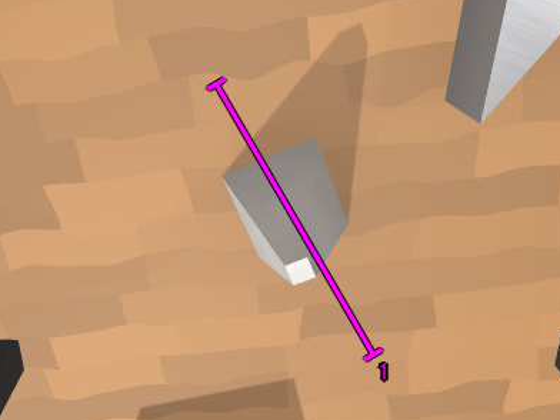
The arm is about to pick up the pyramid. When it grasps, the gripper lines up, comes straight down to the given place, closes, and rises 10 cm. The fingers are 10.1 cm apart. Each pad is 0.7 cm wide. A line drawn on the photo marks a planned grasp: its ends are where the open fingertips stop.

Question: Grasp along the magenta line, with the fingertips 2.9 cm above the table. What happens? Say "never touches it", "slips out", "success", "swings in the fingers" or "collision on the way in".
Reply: success
